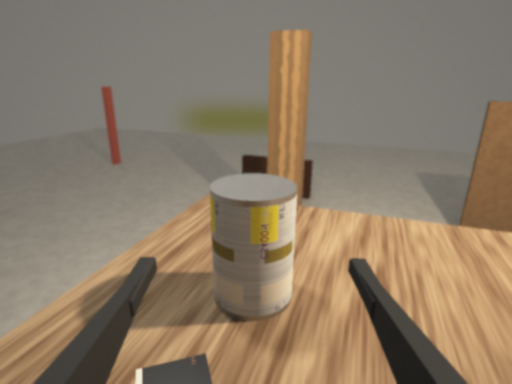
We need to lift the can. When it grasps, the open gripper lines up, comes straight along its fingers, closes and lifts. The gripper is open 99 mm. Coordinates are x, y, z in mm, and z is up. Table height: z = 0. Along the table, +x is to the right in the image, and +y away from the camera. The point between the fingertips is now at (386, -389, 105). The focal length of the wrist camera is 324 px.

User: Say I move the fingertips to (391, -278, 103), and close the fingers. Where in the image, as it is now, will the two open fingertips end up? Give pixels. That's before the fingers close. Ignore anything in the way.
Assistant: (200, 194) and (318, 195)

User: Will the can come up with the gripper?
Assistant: Yes

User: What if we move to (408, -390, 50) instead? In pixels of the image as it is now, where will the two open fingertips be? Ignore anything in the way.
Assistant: (202, 349) and (376, 349)

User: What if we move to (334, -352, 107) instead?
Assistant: (90, 228) and (249, 229)

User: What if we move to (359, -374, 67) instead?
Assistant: (123, 305) and (289, 305)

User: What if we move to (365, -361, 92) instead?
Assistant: (138, 256) and (299, 257)

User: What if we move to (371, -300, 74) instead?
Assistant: (173, 237) and (295, 238)

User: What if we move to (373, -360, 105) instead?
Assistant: (148, 237) and (313, 238)

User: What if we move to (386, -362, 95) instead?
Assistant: (171, 254) and (334, 254)

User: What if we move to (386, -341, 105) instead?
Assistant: (178, 224) and (328, 225)
